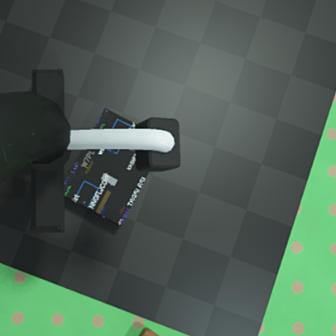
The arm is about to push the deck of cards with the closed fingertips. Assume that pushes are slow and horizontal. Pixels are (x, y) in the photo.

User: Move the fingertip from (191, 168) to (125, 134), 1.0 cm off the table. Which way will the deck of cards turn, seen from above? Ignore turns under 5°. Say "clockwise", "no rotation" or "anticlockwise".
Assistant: anticlockwise
